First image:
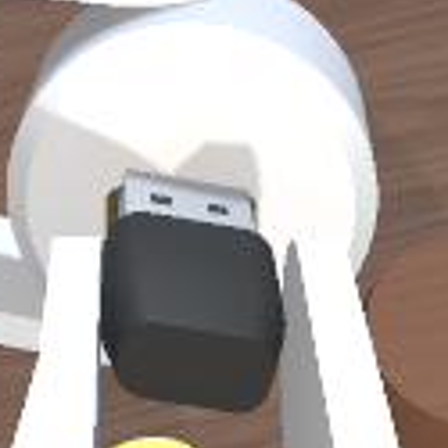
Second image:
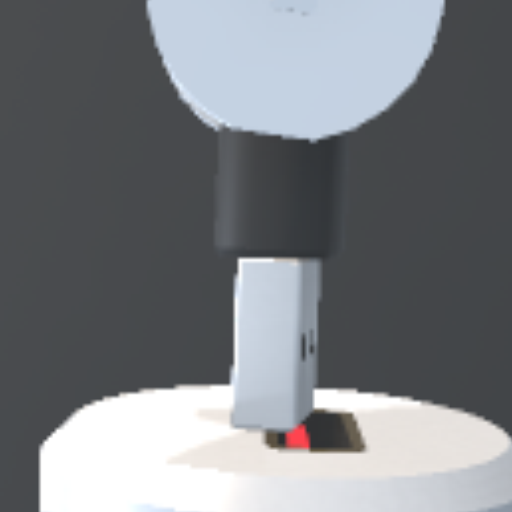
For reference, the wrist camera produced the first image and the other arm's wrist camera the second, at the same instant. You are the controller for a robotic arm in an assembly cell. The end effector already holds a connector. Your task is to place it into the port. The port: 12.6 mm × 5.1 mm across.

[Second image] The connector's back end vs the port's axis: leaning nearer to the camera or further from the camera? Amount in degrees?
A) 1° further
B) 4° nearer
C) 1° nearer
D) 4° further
D

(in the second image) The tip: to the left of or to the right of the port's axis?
Left

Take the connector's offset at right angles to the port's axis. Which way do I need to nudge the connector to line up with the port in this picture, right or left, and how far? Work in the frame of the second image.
Right, 2.8 mm

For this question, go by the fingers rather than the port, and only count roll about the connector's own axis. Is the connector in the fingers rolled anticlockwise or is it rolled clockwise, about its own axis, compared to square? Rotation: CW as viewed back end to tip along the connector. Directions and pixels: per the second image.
Clockwise

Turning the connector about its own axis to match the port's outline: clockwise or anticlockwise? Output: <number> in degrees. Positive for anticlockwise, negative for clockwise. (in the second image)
10

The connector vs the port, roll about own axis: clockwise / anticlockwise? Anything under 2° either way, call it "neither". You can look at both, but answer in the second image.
Clockwise

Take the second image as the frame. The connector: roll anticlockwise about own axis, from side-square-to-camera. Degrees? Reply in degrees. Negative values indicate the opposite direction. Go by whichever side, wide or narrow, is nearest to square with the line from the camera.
-8
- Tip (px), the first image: (182, 199)
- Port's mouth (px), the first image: (180, 222)
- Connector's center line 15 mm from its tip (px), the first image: (188, 275)
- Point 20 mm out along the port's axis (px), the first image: (171, 329)
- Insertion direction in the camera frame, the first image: [0.08, -0.29, 0.95]
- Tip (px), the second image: (273, 420)
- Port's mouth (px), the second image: (311, 429)
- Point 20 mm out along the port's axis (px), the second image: (324, 153)
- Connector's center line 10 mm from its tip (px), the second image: (279, 283)
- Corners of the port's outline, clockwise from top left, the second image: (273, 410), (340, 413), (353, 450), (279, 447)
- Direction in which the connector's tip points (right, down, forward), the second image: [-0.04, 1.00, 0.04]
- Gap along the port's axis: 0.5 mm
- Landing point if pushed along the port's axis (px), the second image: (273, 427)
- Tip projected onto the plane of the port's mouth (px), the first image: (183, 196)

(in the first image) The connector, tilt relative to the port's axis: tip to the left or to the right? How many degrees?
Left, 4°
